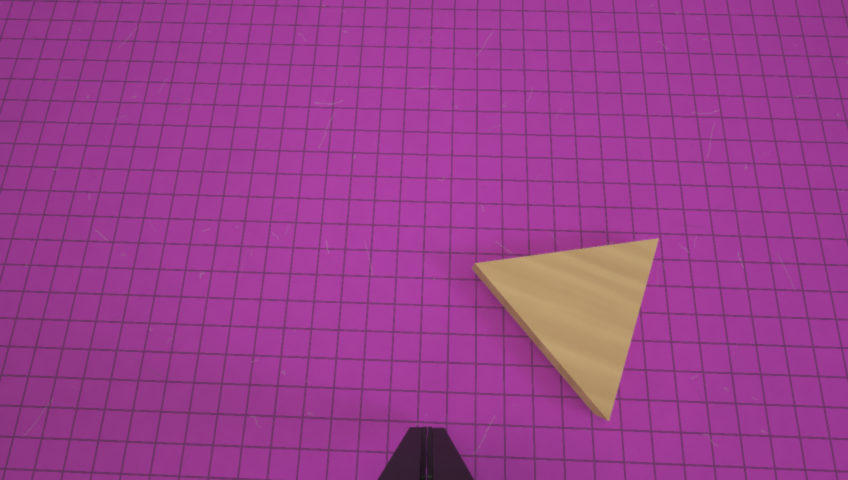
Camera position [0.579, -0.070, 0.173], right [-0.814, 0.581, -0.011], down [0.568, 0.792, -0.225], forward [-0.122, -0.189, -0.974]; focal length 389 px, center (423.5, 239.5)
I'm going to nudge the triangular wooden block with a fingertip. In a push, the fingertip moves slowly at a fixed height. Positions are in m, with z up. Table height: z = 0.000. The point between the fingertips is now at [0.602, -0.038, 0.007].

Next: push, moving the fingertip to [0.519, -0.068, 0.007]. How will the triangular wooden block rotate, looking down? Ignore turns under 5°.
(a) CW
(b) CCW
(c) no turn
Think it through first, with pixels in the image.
The push goes from [427, 432] to [542, 250].
In the image, it goes mostly up.
The center of mass is at [574, 305].
The push's line passes left of the center of mass.
Pushing up, left of the center of mass, turns it clockwise.
Answer: a
